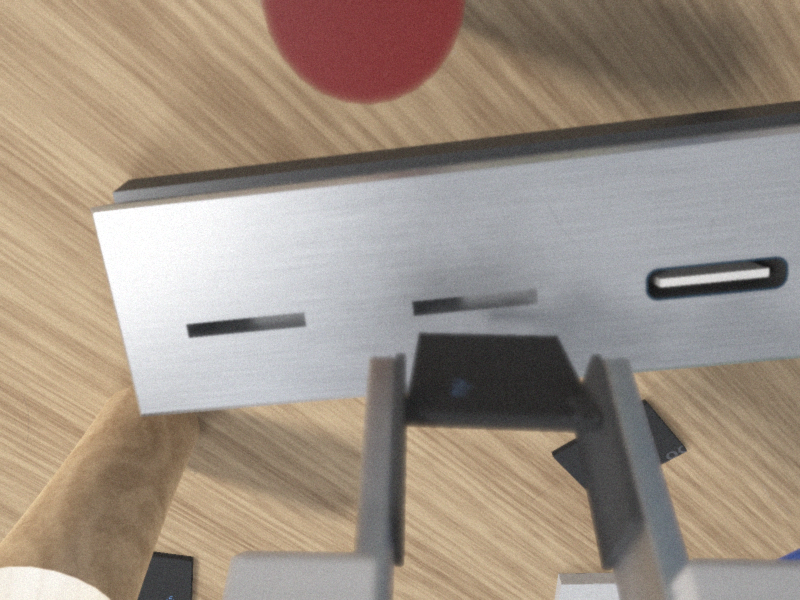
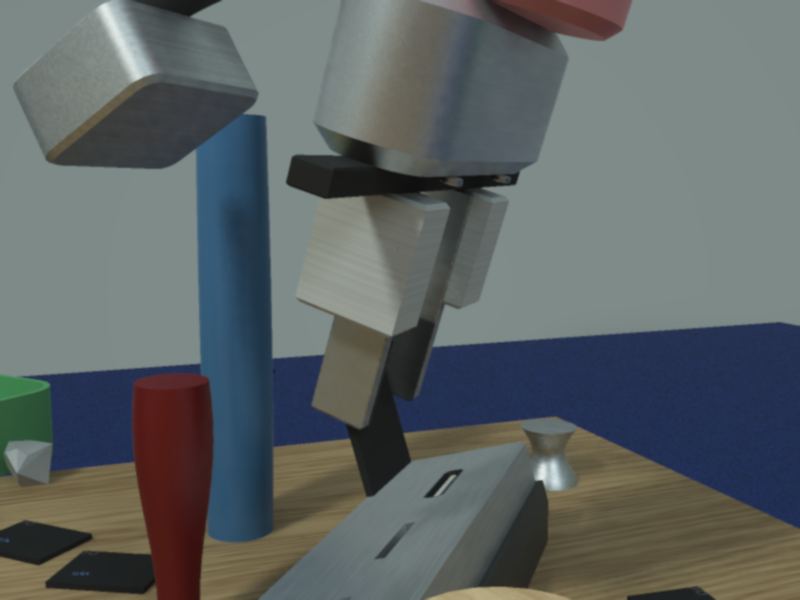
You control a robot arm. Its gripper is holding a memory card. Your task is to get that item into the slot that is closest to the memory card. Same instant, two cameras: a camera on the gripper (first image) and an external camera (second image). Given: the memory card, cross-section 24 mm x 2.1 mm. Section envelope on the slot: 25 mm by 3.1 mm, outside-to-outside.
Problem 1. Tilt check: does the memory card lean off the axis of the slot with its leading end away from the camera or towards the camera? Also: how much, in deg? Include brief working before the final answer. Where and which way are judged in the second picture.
If it were straight, the memory card would be seen about 77° from end-on
It's seen about 74° from end-on
Its tail end leans 77 - 74 = 3° towards the camera, so its leading end points away from the camera
Answer: 3° away

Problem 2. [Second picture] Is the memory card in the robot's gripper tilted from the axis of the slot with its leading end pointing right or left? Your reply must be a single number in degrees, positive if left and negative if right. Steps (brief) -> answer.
Leading end at (390, 479)
10 mm back along its center line: (379, 442)
If it were straight, that would be at (380, 441)
The difference has a component of 0.6 px left
At about 3.87 px/mm, that's 0.6 / 3.87 = 0.2 mm
Its tail end leans asin(0.2 / 10) = 1° that way, so its leading end points right
Answer: -1

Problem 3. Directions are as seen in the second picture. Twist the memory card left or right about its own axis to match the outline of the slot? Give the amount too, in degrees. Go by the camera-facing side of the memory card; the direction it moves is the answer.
6° right

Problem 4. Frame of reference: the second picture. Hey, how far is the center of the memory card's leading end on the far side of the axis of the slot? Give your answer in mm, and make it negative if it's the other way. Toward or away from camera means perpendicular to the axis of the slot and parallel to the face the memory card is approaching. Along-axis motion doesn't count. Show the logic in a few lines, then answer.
The second picture: leading end at (390, 479), slot at (395, 539)
The first picture: leading end at (487, 339), slot at (474, 302)
Let g be the gap along the axis, d the offset away from the second picture's camera, and s the offset to the right in the second picture
s ≈ 2.7 mm
In the second picture it looks 15.1 mm out along the axis: 0.96 g + 0.29 d = 15.1
In the first picture it looks 0.2 mm across the axis (right is positive): 0.98 d + 0.2 s = 0.2
Solving: g = 15.8 mm, d = -0.3 mm
Answer: -0.3

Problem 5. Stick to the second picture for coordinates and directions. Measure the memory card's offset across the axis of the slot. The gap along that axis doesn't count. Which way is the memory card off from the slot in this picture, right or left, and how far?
Right, 2.7 mm
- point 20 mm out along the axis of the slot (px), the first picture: (484, 333)
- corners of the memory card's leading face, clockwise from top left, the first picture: (419, 332), (557, 335), (556, 346), (419, 343)
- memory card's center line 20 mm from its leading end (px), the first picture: (494, 384)
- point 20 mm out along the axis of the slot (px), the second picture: (376, 466)
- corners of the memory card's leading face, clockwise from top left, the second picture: (366, 497), (404, 463), (411, 462), (373, 496)
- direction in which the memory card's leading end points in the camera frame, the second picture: [0.26, 0.96, 0.09]
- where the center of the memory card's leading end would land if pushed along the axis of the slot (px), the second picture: (405, 537)
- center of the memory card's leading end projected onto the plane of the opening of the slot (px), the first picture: (479, 314)

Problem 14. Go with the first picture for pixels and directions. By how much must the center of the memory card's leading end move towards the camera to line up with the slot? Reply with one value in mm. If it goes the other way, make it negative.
2.7

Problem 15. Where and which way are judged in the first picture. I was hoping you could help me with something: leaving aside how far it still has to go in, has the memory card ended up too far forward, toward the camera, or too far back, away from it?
back
